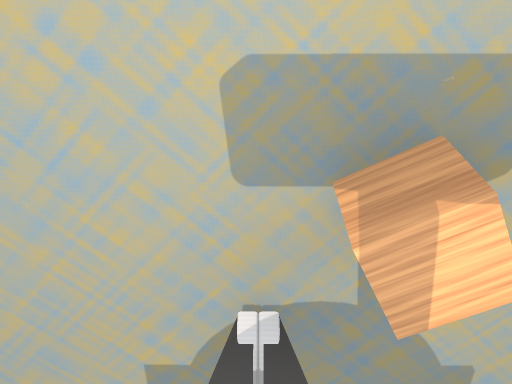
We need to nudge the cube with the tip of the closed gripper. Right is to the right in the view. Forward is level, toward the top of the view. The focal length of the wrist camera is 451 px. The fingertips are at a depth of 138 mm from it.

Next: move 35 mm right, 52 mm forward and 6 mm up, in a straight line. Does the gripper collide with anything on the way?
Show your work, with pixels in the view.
Path of the gripper's tip: (258, 320) to (408, 179)
Height above the table: 5 mm to 12 mm
After 31 mm, a finger hits the cube at (381, 302).
Answer: Yes
